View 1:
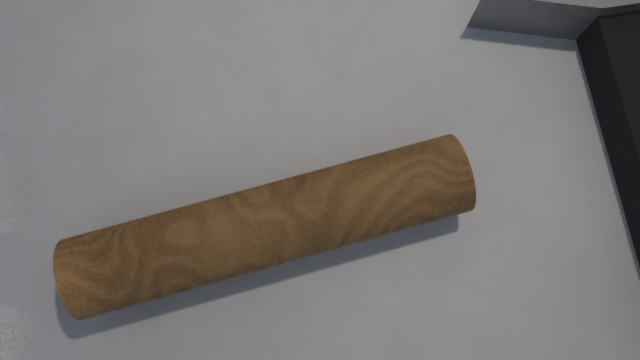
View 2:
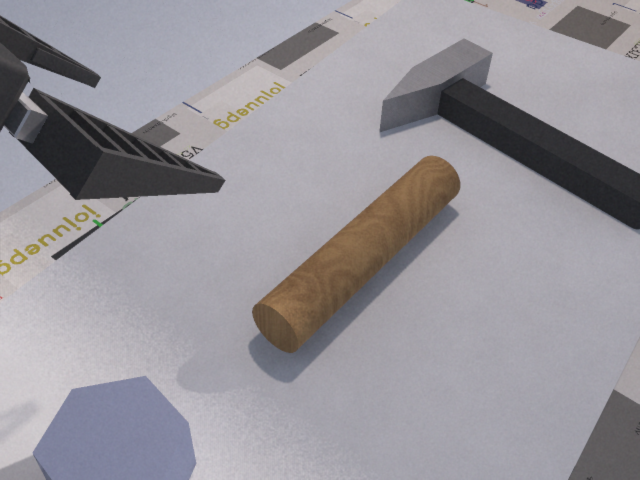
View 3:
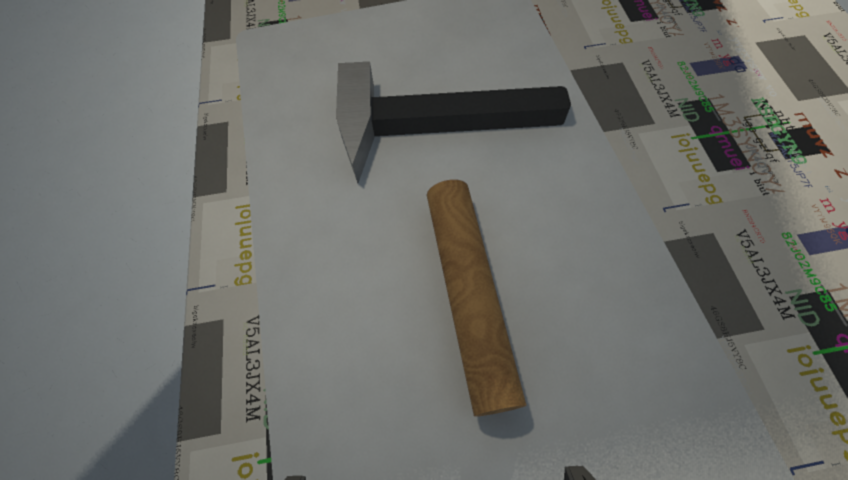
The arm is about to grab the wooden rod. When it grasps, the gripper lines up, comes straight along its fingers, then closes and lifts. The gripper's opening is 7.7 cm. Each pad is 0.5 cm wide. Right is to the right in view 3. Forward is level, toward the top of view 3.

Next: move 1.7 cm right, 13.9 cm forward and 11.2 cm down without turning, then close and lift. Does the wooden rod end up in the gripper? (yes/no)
yes

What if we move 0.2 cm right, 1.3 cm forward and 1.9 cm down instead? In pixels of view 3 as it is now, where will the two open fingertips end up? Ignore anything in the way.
(330, 436) and (549, 428)

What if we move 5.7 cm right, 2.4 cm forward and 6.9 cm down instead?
(474, 414) and (641, 408)
